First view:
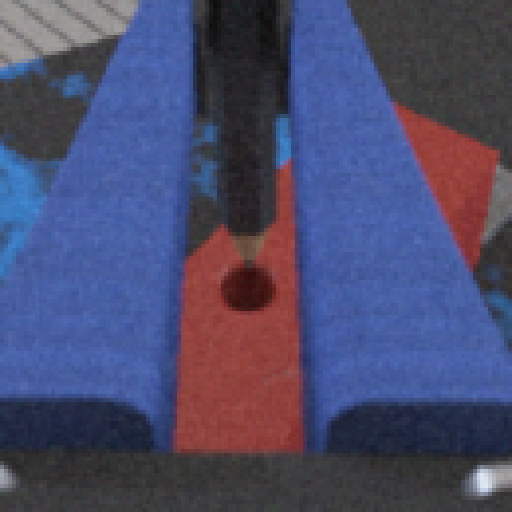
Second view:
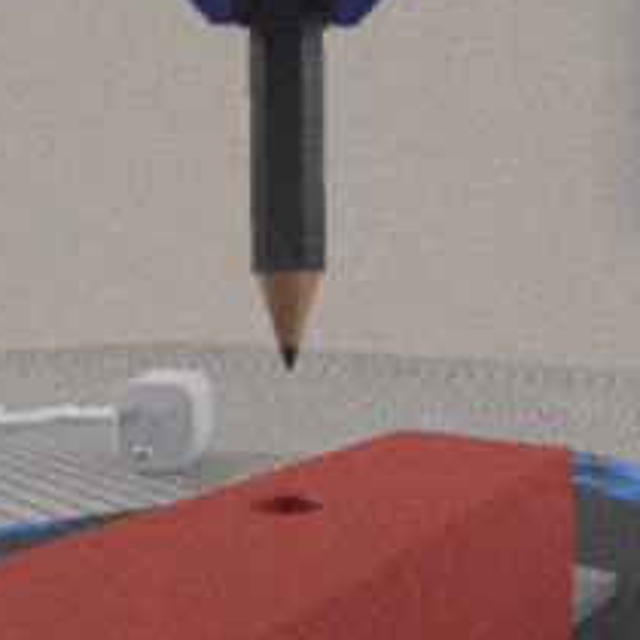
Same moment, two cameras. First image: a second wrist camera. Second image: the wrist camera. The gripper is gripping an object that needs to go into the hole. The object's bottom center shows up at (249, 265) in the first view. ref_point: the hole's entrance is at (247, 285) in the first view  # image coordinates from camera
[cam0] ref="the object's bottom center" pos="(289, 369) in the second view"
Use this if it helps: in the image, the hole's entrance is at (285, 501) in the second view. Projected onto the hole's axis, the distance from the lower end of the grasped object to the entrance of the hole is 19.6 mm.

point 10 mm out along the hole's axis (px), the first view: (246, 250)
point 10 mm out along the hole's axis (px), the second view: (284, 430)
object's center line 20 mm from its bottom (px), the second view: (287, 209)
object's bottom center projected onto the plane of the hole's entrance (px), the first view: (250, 336)
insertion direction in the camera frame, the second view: [0.01, 1.00, 0.01]
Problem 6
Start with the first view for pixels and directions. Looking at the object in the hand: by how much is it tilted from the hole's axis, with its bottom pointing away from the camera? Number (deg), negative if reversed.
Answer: 0
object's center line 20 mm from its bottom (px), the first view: (246, 181)
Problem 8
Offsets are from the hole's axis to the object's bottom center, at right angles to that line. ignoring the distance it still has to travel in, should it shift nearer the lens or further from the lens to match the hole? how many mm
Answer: further from the lens, 11 mm
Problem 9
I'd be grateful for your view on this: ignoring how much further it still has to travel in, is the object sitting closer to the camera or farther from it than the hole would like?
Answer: closer
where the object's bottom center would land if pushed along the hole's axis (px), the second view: (291, 525)
